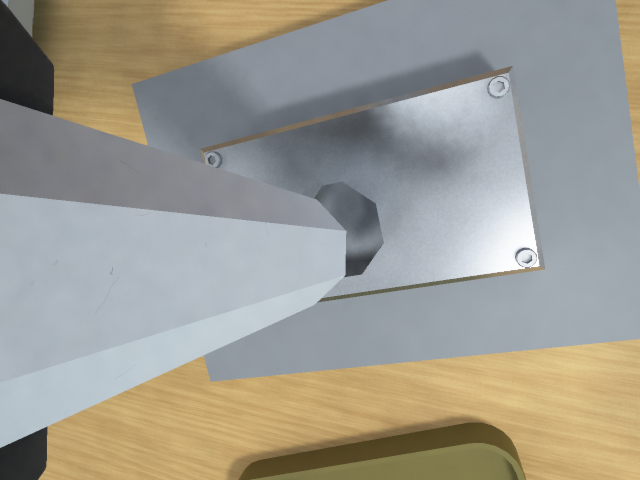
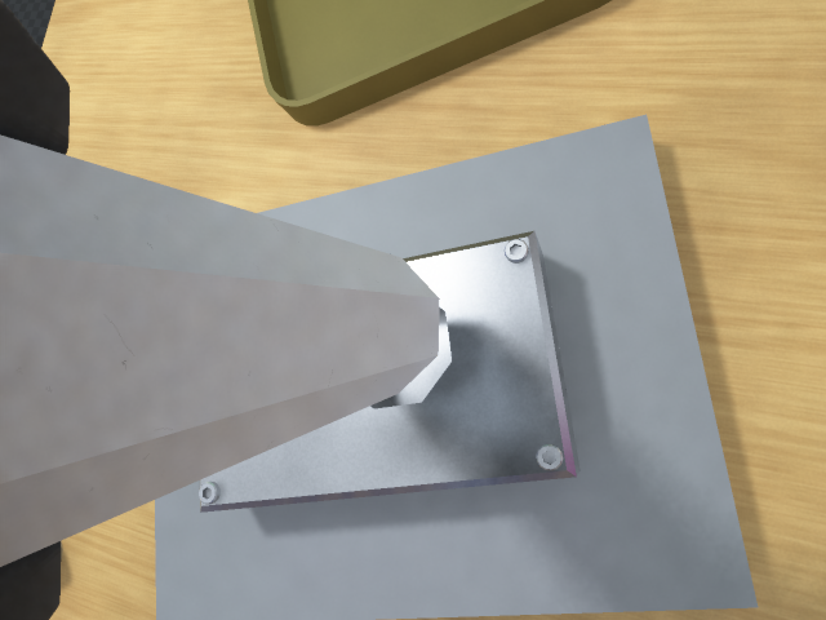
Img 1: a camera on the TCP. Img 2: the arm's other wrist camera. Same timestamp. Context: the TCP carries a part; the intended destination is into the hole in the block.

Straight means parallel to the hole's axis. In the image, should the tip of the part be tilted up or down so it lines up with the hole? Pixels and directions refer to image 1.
up

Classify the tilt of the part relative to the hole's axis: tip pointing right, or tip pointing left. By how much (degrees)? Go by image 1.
Right, 2.2 degrees

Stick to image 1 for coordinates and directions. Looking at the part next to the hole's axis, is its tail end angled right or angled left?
Left

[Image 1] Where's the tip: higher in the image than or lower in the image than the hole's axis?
Lower
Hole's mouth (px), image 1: (333, 232)
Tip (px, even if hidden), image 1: (296, 251)
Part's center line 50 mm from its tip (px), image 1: (211, 256)
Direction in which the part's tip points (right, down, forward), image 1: [0.28, 0.00, 0.96]
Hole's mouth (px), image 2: (391, 345)
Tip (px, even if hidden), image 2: (375, 324)
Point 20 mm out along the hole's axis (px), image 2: (363, 335)
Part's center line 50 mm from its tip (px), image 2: (263, 330)
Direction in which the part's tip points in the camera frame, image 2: [0.28, 0.00, 0.96]
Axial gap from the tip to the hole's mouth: 26.3 mm
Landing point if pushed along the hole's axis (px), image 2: (410, 339)
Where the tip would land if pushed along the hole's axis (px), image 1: (318, 236)

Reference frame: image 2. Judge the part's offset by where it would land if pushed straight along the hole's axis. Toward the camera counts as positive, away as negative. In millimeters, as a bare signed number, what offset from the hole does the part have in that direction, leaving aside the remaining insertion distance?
4.7

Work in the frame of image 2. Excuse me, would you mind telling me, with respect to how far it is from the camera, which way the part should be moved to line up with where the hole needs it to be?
Farther from the camera
